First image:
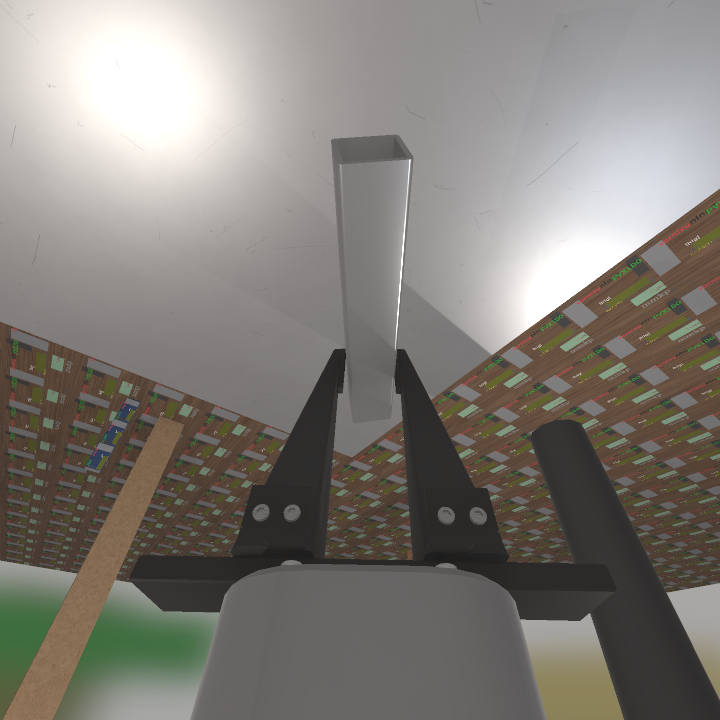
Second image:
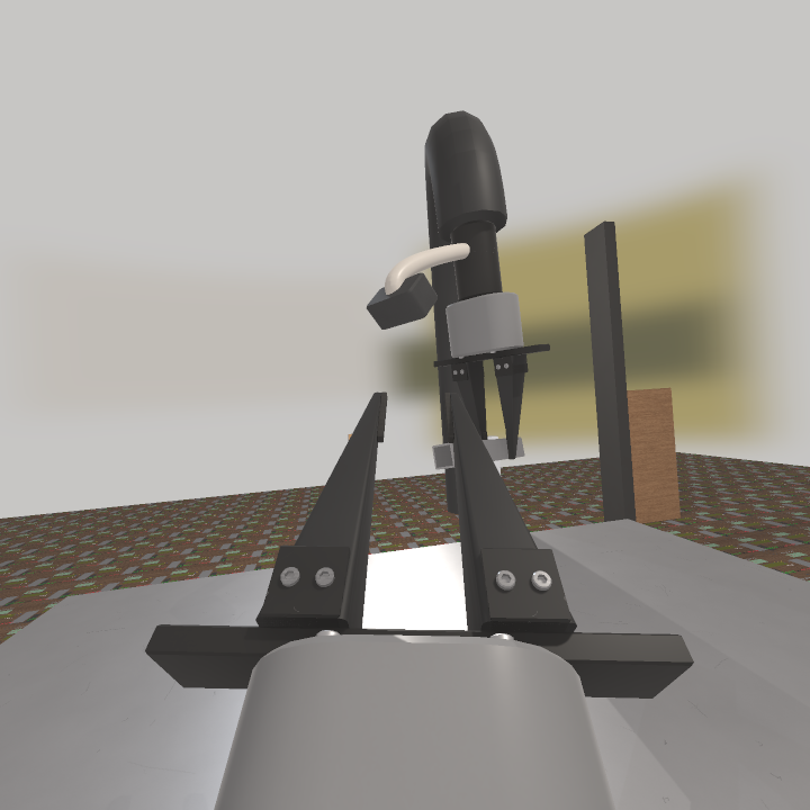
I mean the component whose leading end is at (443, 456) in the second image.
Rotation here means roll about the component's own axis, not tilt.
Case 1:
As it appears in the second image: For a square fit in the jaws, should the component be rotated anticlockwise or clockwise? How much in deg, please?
9.2° clockwise
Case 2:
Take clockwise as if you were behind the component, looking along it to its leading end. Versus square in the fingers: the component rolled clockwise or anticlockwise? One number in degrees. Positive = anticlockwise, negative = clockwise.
-9.2
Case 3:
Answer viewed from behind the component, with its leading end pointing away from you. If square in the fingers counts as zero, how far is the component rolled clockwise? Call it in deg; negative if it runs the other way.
9.2
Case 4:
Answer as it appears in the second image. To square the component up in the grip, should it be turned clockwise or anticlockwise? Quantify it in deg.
9.2° clockwise
